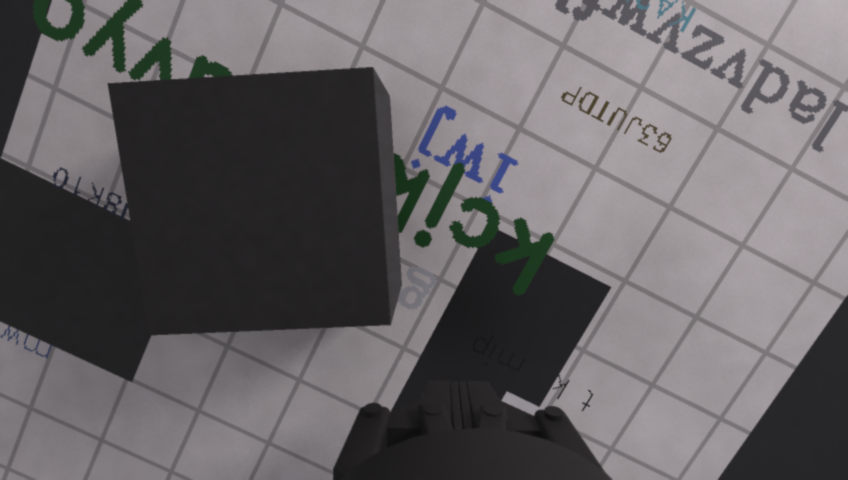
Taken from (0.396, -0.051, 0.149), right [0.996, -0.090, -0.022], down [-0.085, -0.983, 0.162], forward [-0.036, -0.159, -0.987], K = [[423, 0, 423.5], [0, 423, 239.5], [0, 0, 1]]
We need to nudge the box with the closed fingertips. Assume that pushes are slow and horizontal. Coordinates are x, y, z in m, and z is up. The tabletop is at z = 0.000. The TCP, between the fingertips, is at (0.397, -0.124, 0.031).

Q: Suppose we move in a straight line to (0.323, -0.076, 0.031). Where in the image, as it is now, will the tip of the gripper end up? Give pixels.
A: (187, 278)

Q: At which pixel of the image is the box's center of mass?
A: (282, 202)

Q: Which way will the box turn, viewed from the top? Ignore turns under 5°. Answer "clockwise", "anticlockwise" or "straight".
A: clockwise

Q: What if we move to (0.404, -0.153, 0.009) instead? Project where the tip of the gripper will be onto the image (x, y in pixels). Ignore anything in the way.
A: (478, 450)

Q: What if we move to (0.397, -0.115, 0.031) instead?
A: (454, 386)

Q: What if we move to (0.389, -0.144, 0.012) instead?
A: (433, 433)

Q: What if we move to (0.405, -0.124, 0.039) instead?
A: (484, 426)

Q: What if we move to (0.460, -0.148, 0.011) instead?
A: (637, 430)
